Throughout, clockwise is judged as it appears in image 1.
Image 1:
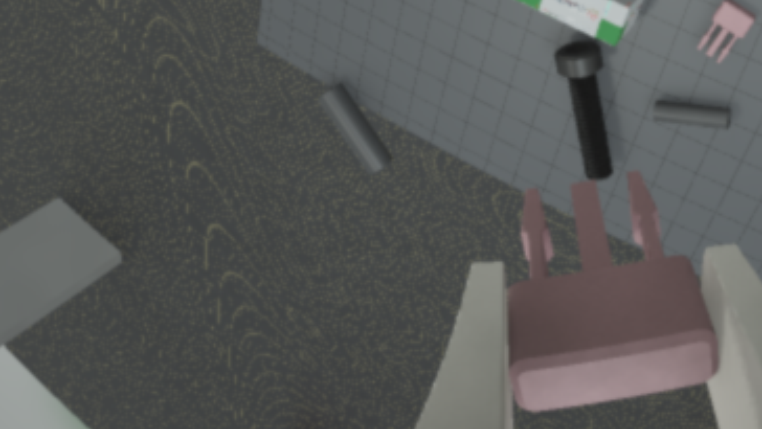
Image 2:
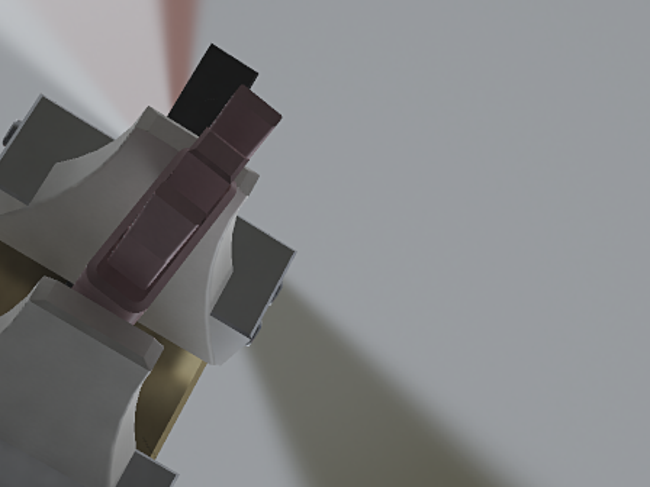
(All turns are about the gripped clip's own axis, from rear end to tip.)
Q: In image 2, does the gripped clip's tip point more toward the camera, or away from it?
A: toward
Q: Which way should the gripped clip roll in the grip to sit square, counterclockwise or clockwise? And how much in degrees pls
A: 7° clockwise
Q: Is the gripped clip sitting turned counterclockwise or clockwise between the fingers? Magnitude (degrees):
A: 7° counterclockwise
